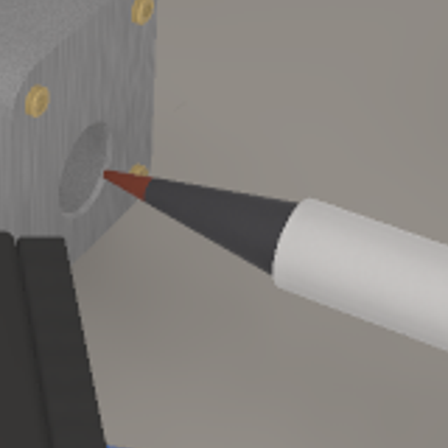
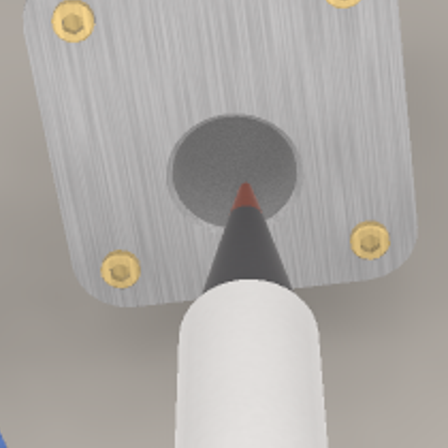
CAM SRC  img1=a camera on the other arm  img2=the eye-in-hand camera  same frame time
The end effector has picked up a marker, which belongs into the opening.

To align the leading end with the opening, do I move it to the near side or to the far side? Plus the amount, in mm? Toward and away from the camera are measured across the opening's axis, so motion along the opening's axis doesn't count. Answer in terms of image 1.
near side, 1.1 mm

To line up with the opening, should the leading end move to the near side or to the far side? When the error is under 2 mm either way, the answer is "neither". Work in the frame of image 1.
neither

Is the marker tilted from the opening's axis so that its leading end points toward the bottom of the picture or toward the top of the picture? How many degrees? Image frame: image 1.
0 degrees
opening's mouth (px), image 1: x=86, y=170
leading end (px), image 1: x=105, y=173
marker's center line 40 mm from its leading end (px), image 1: x=356, y=265
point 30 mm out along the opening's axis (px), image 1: x=270, y=237
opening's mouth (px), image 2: x=234, y=176
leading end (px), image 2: x=245, y=188
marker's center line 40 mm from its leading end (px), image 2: x=250, y=393
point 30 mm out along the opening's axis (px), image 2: x=236, y=319
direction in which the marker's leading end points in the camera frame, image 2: [0.00, -0.55, 0.84]
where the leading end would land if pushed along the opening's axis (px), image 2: x=245, y=177
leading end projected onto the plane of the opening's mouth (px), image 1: x=90, y=168

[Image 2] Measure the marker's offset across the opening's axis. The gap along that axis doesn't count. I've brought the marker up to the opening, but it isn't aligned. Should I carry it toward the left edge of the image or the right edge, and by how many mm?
The left edge, 1.2 mm

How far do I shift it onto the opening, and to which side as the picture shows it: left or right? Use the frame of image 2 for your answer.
1.2 mm to the left
